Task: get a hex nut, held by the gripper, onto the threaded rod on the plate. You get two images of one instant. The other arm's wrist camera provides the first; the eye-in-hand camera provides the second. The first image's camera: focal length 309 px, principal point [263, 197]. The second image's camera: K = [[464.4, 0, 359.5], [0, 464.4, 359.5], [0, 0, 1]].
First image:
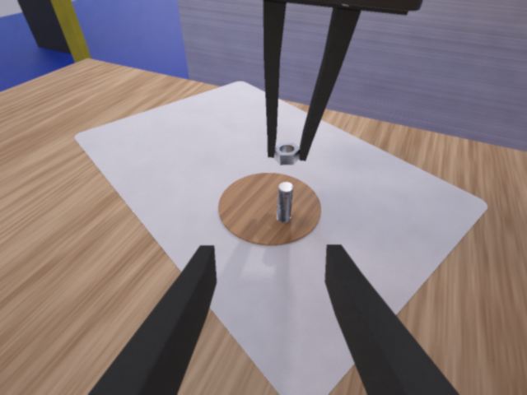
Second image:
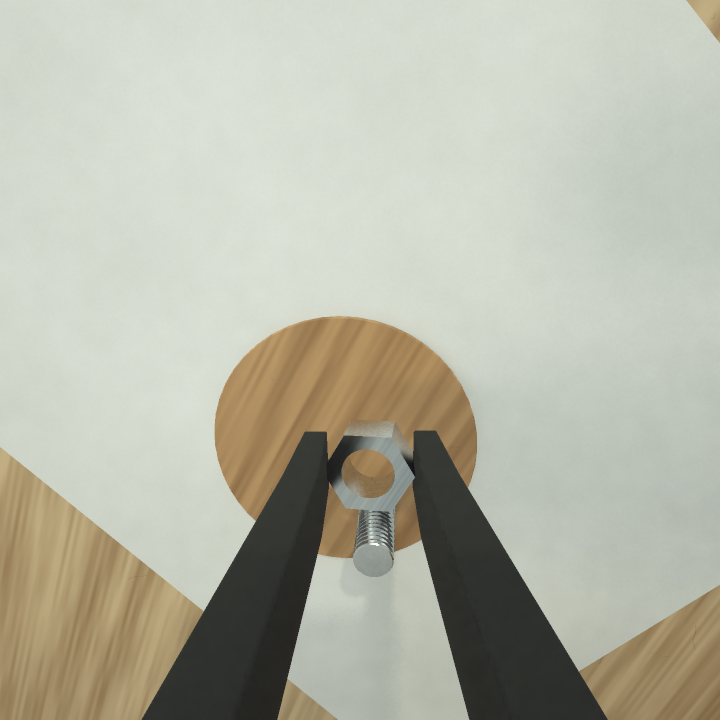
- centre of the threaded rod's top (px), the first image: [285, 186]
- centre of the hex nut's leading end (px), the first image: [287, 158]
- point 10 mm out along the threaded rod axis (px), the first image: [286, 176]
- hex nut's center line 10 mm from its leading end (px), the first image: [286, 148]
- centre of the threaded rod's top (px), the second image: [373, 561]
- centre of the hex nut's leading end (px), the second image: [373, 455]
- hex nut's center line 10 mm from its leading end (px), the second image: [368, 473]
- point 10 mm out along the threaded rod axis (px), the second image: [370, 587]
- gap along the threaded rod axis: 2 mm
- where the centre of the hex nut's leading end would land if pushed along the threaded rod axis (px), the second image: [373, 451]
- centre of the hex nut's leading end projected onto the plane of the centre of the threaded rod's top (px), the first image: [286, 160]
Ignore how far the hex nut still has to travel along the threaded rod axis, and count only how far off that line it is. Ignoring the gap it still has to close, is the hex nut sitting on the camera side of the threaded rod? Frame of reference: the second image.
Yes
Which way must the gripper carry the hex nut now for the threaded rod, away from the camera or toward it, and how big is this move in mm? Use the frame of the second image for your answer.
Away from the camera, 34 mm.
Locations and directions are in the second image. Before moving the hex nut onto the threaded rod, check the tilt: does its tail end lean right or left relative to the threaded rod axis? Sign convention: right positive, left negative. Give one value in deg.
-4
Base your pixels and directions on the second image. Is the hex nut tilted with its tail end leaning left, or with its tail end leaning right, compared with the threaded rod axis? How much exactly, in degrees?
left, 4°
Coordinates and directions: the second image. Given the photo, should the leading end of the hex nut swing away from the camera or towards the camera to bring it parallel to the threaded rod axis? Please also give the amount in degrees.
towards, 1°
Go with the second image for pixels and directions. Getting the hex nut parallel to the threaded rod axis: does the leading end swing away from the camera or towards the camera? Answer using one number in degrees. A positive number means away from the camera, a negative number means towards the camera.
-1
